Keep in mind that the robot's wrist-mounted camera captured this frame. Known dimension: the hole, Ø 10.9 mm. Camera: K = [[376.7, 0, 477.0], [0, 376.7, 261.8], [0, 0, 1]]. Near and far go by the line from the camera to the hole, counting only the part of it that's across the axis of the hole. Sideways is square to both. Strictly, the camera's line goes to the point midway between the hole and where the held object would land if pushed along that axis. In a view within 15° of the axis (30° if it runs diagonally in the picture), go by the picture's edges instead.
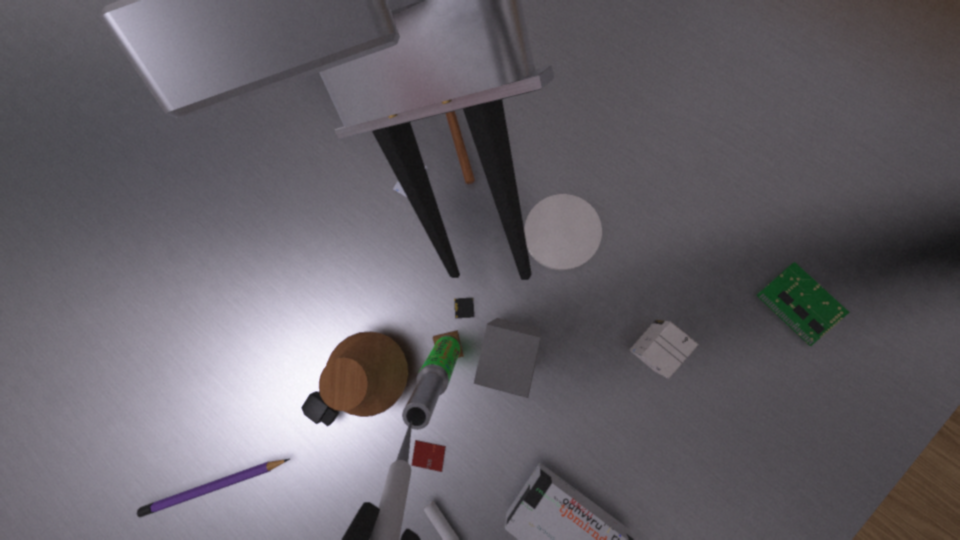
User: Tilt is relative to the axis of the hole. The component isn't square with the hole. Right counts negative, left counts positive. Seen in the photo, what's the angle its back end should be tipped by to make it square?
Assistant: 6.7°
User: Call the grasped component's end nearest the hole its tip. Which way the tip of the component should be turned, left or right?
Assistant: It should be turned to the right.
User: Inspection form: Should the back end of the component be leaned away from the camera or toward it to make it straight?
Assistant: The back end should be leaned 4.0° away from the camera.
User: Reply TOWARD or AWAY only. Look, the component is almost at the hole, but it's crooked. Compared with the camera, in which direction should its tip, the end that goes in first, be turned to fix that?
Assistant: TOWARD
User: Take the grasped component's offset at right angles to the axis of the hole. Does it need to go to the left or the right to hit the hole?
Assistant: right
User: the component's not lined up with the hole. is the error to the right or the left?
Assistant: to the left
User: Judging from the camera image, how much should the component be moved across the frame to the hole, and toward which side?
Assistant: 1 mm toward the right
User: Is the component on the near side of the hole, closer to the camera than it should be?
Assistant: No
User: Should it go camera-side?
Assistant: Yes.
